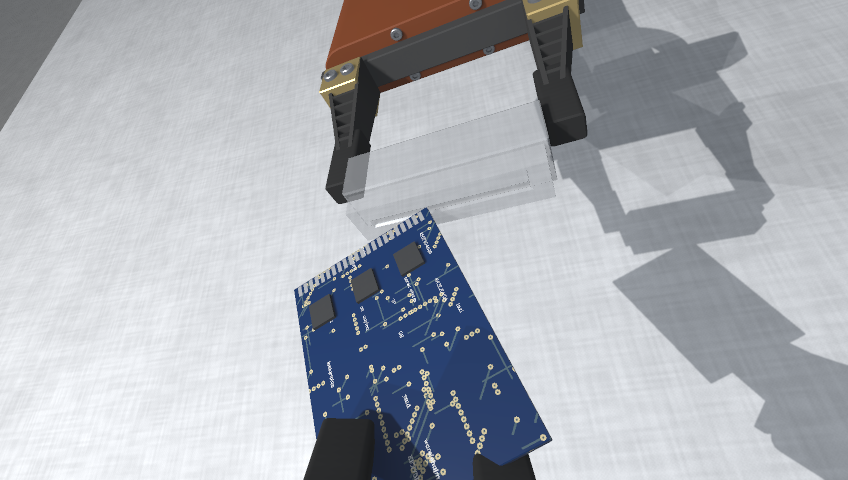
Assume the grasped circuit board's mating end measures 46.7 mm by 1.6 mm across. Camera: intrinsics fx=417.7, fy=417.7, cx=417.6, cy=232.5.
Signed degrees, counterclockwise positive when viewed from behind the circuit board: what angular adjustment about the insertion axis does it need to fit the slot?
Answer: -3
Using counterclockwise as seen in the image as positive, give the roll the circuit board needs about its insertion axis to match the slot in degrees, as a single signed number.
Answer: -3
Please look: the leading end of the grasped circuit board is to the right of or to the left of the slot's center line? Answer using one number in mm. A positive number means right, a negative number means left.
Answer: -24.6
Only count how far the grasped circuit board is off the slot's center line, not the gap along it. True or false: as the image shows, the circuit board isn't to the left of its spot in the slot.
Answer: False
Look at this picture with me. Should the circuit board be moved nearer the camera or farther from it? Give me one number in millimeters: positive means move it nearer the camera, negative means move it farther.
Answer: +11.2 mm
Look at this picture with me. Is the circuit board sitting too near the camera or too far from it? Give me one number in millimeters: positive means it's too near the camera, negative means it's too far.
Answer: -11.2 mm
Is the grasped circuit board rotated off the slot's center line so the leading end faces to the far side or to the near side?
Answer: Far side
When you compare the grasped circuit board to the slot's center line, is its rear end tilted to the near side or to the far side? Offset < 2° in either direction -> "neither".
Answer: Near side
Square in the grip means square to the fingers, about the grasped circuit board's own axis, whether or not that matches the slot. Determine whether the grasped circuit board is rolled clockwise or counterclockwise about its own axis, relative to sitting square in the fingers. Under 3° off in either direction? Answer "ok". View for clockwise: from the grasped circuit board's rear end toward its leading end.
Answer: Counterclockwise
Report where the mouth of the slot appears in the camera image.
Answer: (447, 206)
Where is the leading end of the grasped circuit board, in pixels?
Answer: (360, 250)
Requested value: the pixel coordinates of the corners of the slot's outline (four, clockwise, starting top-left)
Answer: (372, 221), (529, 183), (530, 188), (375, 226)
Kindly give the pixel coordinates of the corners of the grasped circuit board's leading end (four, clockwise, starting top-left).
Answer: (295, 288), (425, 207), (427, 210), (298, 291)
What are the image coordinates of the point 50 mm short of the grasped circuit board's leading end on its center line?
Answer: (412, 411)
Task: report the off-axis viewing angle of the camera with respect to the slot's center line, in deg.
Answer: 49°
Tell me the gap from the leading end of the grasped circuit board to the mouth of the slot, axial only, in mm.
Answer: 9.4 mm
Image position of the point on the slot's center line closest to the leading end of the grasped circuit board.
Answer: (447, 231)
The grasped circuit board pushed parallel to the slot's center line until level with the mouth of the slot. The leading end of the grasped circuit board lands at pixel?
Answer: (363, 225)
